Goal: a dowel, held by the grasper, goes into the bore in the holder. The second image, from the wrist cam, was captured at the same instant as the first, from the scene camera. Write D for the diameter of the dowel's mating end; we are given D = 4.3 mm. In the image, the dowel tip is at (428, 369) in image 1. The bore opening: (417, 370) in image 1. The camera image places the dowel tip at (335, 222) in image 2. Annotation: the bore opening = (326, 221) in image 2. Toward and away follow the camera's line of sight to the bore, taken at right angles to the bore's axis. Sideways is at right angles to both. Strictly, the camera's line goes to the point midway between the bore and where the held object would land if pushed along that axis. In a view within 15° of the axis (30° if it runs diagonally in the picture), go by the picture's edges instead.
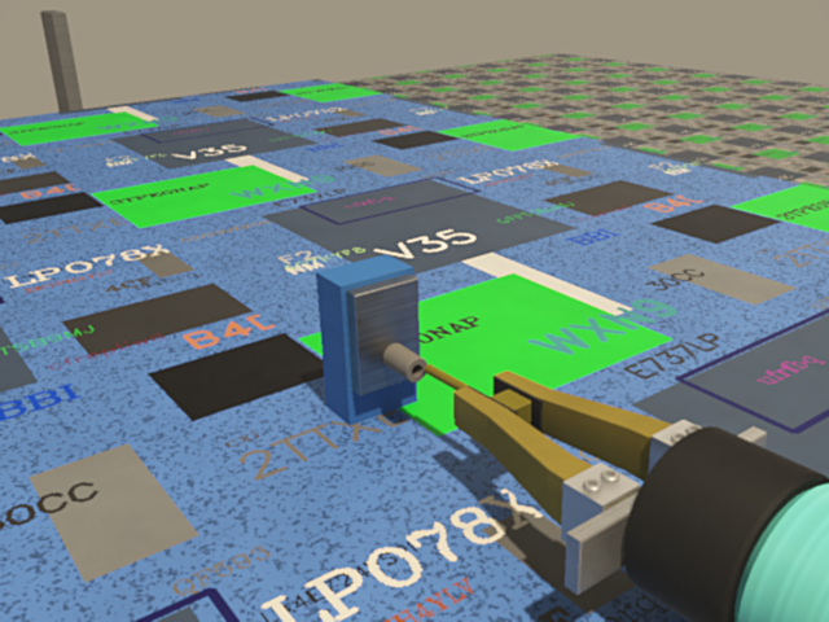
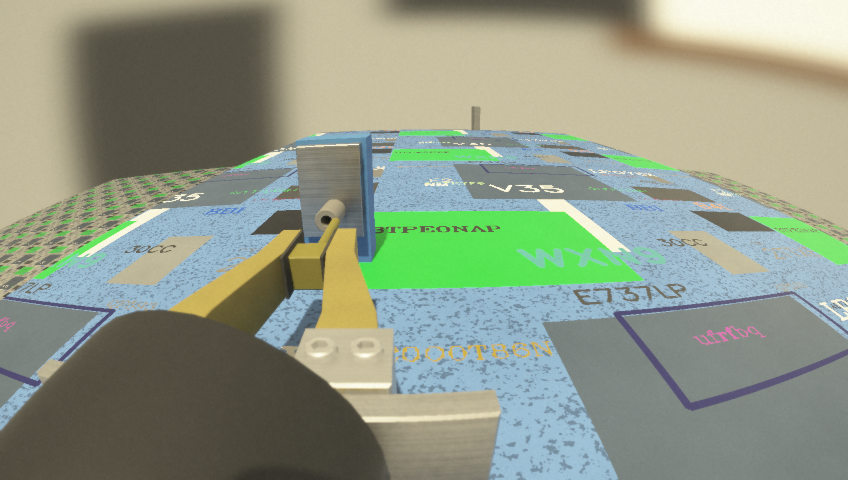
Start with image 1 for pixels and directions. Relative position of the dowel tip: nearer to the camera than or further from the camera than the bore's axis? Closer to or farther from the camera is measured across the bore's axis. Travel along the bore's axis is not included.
Further
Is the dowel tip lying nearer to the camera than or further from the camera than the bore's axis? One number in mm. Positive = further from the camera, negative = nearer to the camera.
+3.6
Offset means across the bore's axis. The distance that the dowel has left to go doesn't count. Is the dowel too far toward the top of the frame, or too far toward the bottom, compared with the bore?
Too far toward the top
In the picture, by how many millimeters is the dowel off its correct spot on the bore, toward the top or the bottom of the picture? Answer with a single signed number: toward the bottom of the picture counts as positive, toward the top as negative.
-3.1 mm
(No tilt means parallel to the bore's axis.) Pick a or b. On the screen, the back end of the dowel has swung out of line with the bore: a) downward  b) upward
b
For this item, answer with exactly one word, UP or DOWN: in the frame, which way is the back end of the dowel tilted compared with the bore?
UP
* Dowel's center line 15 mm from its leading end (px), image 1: (450, 381)
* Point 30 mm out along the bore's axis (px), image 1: (459, 398)
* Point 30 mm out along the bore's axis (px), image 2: (309, 244)
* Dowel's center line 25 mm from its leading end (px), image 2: (325, 240)
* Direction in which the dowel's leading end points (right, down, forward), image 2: [-0.04, -0.35, 0.94]
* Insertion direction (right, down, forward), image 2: [0.00, -0.37, 0.93]
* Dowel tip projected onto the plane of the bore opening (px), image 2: (336, 221)
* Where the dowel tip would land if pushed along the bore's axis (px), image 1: (426, 367)
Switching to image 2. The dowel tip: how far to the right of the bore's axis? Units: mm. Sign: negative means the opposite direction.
+4.7
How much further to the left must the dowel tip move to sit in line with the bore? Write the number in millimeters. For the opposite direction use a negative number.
+4.7
